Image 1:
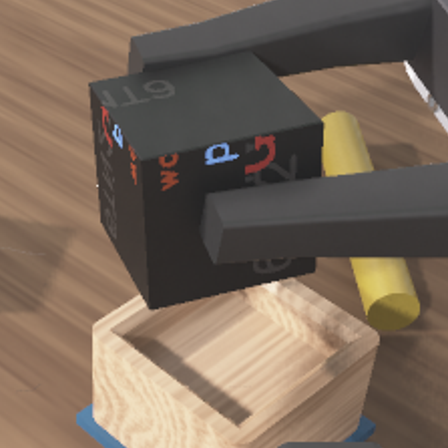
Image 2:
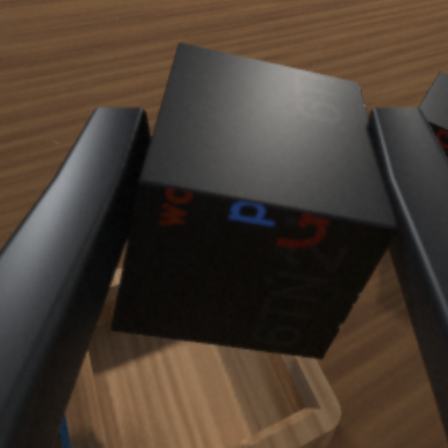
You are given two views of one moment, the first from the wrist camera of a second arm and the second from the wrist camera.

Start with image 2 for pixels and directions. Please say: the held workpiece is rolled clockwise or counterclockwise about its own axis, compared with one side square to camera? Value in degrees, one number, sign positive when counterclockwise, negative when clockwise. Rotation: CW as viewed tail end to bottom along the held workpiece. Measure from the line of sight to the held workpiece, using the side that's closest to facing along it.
13
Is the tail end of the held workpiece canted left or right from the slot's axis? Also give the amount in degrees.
Right, 8 degrees
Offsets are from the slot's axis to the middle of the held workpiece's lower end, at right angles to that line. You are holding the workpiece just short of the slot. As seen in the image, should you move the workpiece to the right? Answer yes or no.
No
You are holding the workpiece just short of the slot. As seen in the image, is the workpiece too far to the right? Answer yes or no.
Yes
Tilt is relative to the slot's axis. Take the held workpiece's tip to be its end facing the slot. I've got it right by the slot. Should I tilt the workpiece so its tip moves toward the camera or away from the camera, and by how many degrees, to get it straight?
Tip away from the camera, 2°
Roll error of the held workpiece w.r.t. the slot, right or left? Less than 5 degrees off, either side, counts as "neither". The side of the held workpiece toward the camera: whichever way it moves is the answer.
Left
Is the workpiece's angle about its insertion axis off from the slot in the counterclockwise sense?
No.
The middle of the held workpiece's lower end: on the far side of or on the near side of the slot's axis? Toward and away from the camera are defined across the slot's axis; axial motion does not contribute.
Far side
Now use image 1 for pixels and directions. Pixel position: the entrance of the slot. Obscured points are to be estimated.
(234, 333)
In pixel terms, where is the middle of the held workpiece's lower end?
(203, 247)
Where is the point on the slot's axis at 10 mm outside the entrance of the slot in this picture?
(238, 301)
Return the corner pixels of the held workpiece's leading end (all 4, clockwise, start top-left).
(101, 223), (249, 191), (315, 273), (149, 312)
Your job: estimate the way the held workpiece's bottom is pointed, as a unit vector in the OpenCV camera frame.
[0.09, 0.78, 0.62]
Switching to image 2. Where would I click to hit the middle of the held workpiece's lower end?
(226, 255)
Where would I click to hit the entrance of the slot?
(188, 352)
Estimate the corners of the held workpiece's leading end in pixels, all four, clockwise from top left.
(151, 173), (307, 202), (321, 360), (109, 331)
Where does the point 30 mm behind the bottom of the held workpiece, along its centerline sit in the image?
(266, 140)
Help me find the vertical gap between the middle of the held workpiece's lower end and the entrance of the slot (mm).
22.9 mm
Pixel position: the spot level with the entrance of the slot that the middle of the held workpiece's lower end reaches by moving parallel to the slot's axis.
(217, 320)
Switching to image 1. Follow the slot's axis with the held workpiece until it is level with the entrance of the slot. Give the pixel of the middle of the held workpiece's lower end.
(197, 323)
